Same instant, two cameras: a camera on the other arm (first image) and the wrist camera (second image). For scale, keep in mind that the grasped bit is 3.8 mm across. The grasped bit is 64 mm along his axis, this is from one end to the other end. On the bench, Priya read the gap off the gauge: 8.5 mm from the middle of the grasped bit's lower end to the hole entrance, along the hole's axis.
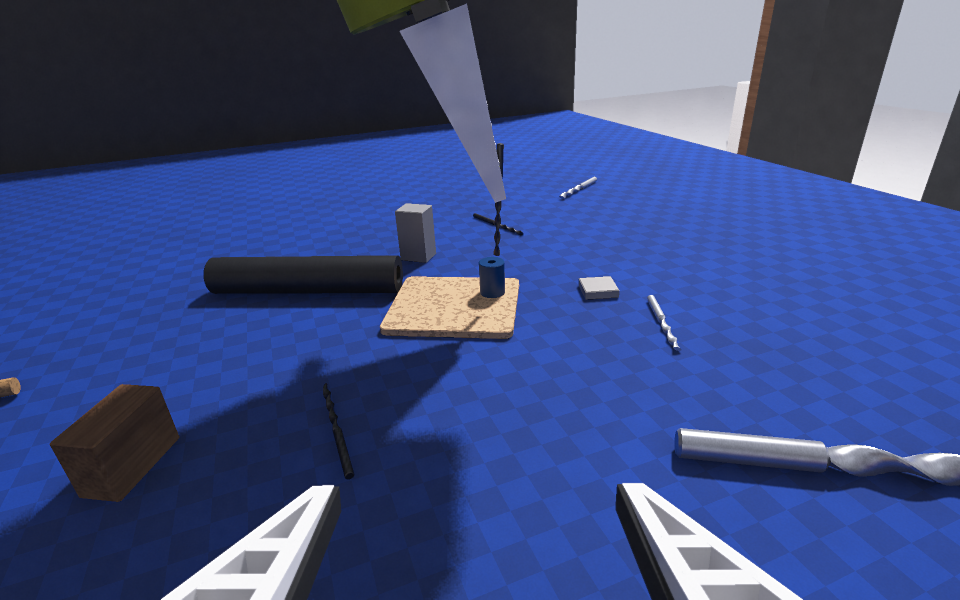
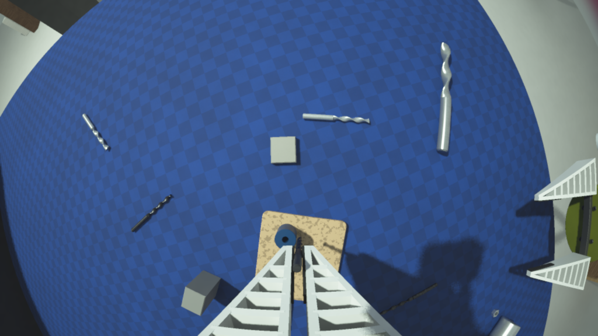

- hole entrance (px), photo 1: (491, 261)
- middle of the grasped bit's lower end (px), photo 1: (496, 255)
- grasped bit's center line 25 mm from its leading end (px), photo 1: (497, 214)
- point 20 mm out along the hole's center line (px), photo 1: (490, 230)
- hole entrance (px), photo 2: (285, 239)
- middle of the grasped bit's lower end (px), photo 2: (299, 239)
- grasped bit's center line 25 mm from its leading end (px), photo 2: (299, 247)
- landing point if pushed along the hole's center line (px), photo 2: (299, 236)
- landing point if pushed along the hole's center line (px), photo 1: (497, 268)

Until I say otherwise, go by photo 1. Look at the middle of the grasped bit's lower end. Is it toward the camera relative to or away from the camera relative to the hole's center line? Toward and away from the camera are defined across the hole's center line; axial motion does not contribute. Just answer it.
toward

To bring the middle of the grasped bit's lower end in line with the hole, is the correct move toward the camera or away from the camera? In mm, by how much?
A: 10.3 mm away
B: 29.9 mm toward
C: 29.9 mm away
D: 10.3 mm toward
A

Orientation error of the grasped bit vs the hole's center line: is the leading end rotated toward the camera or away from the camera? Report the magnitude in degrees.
toward, 1.1°

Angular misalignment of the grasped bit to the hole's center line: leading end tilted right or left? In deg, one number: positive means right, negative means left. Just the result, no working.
-3.5

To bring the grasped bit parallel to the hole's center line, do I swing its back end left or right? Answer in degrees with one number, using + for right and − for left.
-3.5
